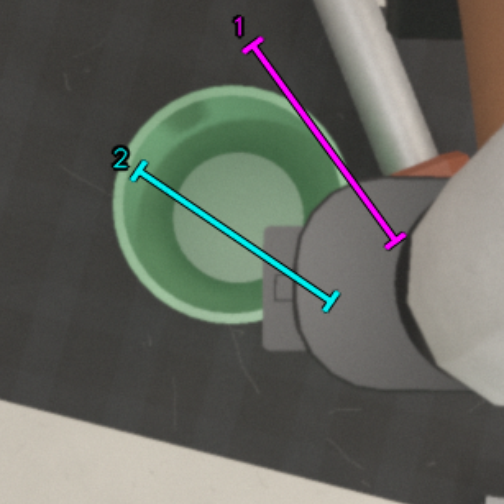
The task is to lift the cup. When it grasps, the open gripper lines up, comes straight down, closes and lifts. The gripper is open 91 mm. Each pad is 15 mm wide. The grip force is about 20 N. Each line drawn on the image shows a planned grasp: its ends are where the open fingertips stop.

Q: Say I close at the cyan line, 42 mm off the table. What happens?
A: A finger hits the cup on the way in.
